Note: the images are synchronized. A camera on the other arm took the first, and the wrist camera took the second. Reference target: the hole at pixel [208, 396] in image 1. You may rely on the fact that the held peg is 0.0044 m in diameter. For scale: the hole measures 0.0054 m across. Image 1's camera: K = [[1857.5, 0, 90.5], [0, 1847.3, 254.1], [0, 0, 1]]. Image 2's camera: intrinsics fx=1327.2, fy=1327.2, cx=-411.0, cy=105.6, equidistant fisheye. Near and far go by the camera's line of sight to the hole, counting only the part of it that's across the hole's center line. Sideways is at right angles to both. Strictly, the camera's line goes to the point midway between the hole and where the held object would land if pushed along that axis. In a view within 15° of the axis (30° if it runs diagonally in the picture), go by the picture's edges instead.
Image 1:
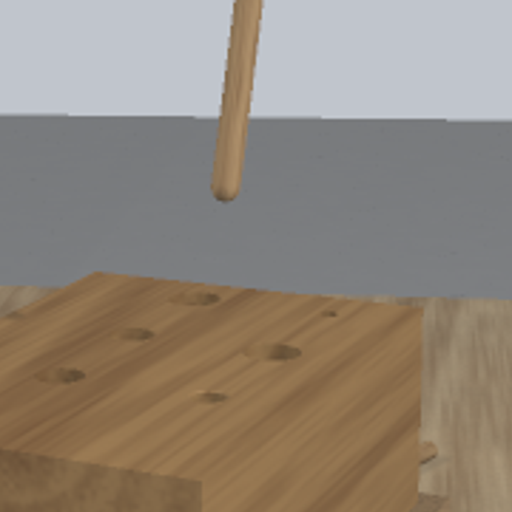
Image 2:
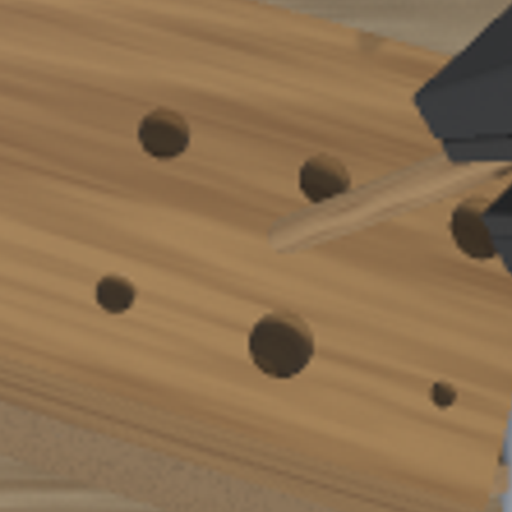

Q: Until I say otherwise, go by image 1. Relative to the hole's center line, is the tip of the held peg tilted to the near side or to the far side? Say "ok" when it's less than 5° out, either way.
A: near side
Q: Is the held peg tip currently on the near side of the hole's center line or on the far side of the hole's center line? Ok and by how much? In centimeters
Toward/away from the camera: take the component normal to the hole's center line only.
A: 1.8 cm to the far side
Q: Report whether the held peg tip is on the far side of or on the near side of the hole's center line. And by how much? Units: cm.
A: 1.8 cm to the far side
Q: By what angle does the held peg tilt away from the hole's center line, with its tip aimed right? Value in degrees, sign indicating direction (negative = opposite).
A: -7.0
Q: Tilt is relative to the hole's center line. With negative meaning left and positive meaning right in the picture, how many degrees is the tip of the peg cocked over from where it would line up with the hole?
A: -7.0°
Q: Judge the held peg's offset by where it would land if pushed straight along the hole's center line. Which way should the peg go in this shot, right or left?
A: It should go left.
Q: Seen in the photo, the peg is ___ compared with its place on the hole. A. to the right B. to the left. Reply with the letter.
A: A
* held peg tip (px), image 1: x=223, y=201
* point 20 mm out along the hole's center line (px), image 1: x=207, y=261
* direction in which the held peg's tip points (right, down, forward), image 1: [-0.13, 0.98, -0.18]
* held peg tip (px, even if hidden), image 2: x=275, y=239
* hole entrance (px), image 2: x=115, y=292
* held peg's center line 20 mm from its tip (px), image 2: x=378, y=200
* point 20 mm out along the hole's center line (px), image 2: x=124, y=249
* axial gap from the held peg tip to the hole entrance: 2.5 cm
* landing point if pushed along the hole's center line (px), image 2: x=246, y=294
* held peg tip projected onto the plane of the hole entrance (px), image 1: x=224, y=359
